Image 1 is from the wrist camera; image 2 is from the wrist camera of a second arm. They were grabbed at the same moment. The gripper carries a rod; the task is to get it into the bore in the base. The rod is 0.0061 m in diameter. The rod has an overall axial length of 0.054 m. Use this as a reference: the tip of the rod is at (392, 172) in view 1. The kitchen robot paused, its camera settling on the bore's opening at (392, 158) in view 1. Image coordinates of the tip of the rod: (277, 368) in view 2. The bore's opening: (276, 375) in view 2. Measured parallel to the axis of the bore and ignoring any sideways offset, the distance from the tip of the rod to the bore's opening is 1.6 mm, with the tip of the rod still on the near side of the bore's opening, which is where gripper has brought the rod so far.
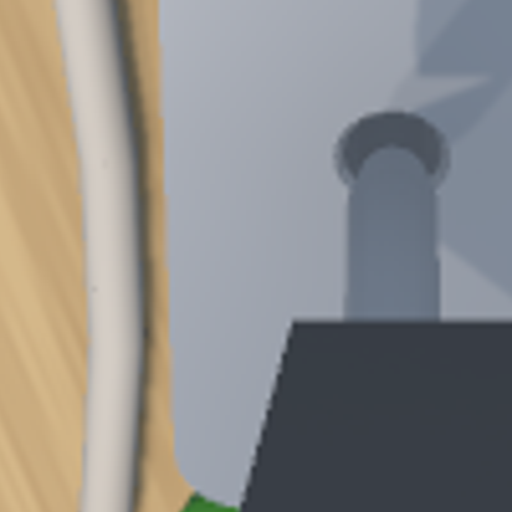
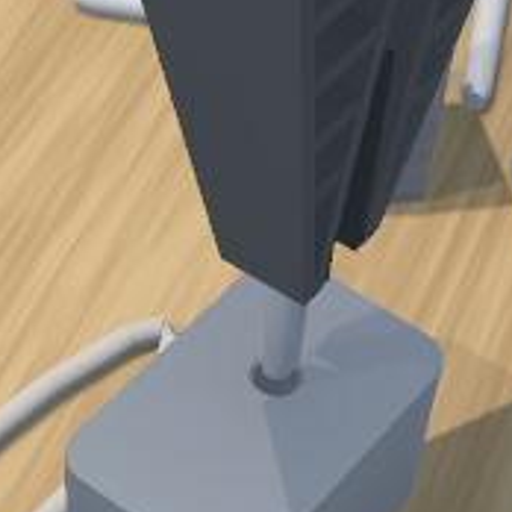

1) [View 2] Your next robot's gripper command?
It's lined up and straight, so push it straight in.
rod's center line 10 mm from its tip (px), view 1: (392, 262)
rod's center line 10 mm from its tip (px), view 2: (283, 323)
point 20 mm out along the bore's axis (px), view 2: (288, 283)
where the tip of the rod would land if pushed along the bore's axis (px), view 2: (276, 375)
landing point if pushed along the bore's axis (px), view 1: (393, 158)
